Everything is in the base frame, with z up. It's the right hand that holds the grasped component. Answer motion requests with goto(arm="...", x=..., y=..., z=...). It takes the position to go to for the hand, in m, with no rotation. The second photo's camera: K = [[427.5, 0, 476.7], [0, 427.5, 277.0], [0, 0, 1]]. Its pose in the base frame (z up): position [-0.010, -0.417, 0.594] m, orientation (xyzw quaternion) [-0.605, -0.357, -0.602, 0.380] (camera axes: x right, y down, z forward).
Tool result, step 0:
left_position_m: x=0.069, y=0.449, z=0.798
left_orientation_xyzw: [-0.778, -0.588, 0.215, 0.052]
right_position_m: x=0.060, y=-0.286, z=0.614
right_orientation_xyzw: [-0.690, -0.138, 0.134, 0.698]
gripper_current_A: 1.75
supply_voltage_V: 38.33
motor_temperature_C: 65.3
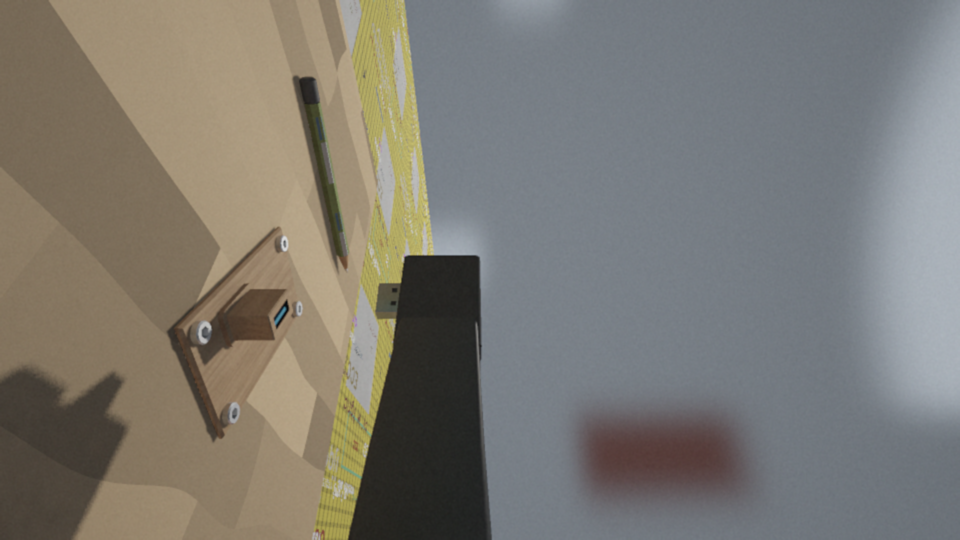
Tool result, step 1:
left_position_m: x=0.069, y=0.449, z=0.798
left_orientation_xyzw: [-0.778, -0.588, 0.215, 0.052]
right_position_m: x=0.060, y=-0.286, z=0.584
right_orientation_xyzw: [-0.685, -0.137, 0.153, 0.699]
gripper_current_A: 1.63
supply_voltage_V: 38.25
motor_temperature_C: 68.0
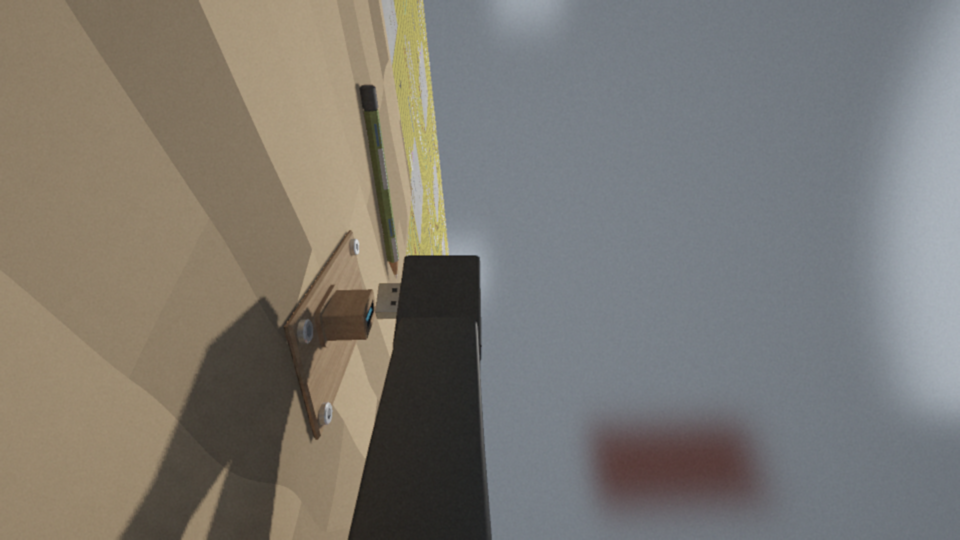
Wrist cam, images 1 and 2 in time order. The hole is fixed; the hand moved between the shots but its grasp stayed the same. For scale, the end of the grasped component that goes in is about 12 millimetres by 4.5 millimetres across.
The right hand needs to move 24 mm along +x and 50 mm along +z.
goto(arm="right", x=0.084, y=-0.286, z=0.634)
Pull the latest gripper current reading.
1.63 A
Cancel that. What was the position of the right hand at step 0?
x=0.060, y=-0.286, z=0.614
